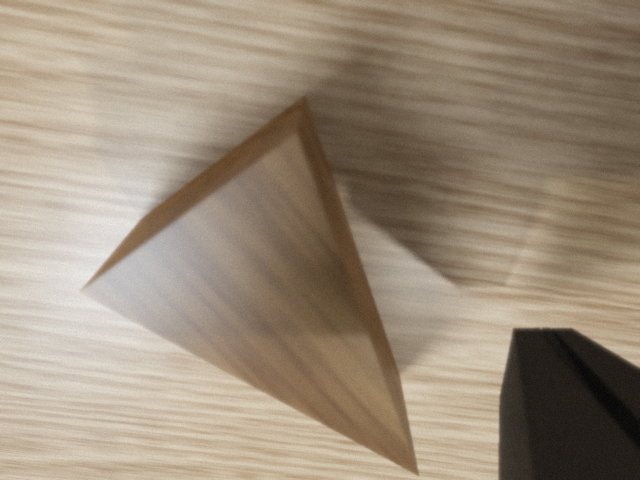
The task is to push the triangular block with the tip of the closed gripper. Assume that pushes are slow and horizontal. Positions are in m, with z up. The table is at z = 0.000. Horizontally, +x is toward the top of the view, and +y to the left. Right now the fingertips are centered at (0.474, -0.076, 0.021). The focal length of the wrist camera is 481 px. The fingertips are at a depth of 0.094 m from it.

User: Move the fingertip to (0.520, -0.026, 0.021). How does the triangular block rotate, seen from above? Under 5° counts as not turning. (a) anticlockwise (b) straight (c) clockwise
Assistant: a

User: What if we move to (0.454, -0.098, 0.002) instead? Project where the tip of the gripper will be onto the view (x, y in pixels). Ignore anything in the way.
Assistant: (574, 375)
